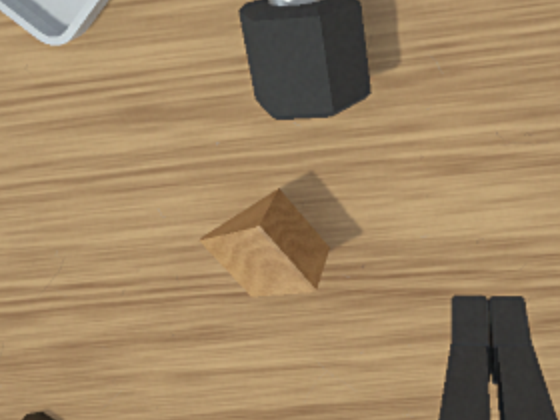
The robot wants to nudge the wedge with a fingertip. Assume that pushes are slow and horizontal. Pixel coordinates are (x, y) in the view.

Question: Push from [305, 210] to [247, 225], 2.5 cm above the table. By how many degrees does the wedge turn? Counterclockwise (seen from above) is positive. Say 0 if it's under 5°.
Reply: 37
